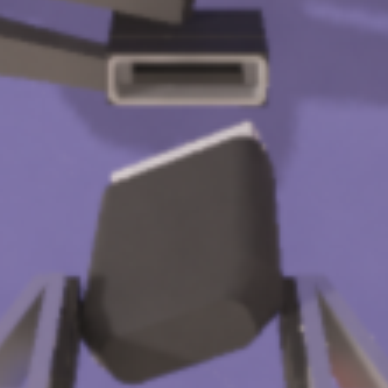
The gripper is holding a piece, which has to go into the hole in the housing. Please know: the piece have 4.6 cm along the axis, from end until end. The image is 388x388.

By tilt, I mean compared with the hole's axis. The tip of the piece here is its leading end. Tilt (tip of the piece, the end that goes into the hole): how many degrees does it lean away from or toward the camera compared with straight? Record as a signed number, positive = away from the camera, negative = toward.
-3°

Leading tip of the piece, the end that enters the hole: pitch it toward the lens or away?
Away

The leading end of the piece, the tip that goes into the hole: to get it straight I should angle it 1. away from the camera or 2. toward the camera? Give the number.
1

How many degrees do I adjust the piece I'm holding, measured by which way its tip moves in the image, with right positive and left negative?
-2°

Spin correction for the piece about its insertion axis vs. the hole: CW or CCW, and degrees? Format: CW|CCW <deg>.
CW 24

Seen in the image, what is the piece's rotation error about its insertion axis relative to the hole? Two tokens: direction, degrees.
anticlockwise 24

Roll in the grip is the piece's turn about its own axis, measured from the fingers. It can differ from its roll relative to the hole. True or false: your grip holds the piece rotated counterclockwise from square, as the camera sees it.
True

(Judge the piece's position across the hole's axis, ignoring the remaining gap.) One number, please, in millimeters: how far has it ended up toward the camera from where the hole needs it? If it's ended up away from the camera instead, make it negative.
-6 mm

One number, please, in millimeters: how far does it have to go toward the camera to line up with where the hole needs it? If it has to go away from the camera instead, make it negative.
+6 mm
